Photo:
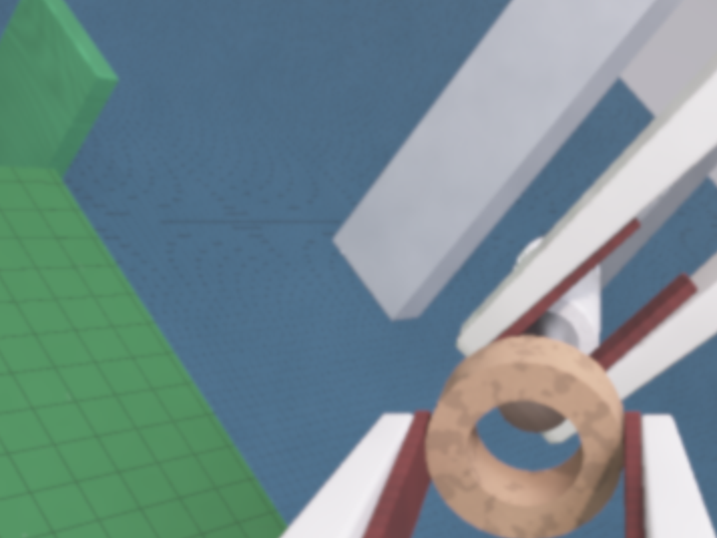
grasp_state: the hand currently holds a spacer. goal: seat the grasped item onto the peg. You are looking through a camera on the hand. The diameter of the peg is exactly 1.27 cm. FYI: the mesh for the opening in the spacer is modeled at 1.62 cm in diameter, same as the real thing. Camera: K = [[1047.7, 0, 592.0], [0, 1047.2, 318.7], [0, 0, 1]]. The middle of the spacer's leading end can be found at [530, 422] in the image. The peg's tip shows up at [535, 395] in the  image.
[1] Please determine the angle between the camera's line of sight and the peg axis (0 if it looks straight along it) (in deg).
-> 20 degrees

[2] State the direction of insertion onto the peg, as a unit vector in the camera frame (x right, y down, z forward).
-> [0.01, -0.27, 0.96]

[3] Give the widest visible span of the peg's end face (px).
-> 81 px

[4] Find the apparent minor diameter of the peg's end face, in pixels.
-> 75 px

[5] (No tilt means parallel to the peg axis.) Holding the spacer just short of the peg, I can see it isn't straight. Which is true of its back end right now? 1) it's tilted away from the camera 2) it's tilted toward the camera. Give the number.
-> 1

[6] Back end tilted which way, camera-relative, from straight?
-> Away from the camera.

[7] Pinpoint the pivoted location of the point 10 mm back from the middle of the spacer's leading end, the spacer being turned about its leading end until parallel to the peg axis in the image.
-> [525, 449]

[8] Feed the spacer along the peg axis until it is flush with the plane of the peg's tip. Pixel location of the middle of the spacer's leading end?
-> [535, 396]

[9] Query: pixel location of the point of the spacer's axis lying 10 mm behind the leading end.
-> [524, 454]
